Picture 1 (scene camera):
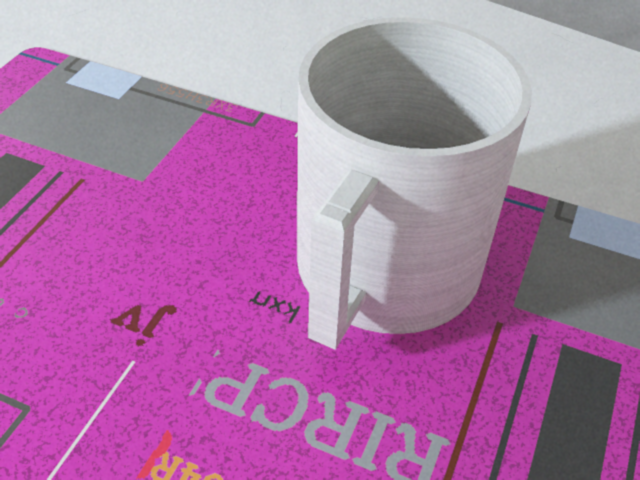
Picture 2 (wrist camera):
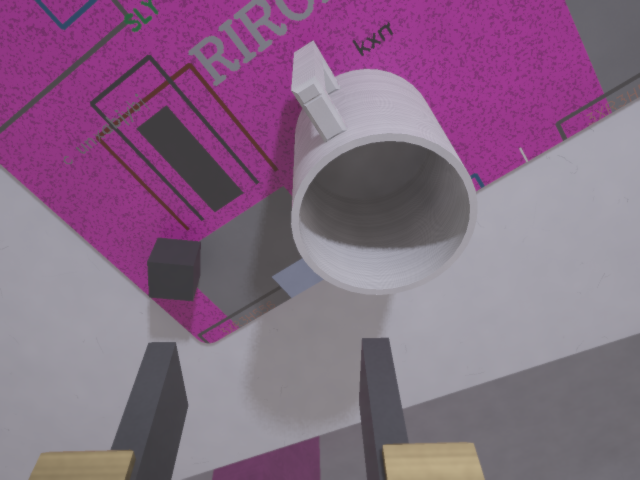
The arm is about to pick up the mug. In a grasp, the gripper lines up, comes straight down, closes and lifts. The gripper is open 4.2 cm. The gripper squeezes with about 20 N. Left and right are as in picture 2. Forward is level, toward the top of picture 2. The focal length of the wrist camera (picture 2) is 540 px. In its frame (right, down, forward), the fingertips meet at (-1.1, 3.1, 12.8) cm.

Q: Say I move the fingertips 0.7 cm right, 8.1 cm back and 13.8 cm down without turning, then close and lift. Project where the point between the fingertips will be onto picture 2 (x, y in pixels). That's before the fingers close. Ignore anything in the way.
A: (305, 288)

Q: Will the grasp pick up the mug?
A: No.

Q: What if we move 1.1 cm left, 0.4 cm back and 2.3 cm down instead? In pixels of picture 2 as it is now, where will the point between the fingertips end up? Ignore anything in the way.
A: (237, 319)

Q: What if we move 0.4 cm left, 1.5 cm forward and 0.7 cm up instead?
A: (248, 343)

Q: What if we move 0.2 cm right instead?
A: (278, 370)

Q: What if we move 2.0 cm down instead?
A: (275, 314)

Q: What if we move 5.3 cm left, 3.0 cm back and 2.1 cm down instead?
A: (102, 393)

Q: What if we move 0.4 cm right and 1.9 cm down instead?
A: (289, 318)
